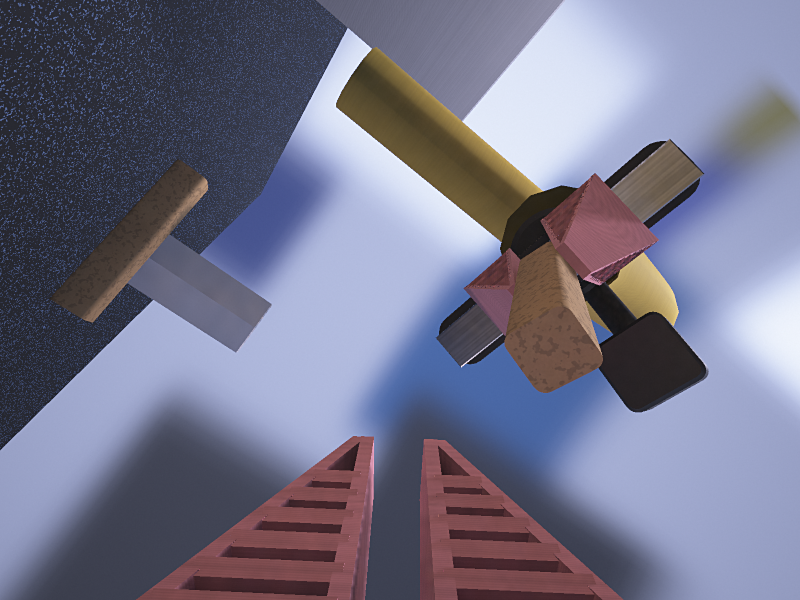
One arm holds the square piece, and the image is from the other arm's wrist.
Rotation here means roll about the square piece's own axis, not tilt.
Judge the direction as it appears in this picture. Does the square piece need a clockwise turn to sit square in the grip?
No

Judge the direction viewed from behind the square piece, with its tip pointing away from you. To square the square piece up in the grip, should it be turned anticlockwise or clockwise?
Clockwise
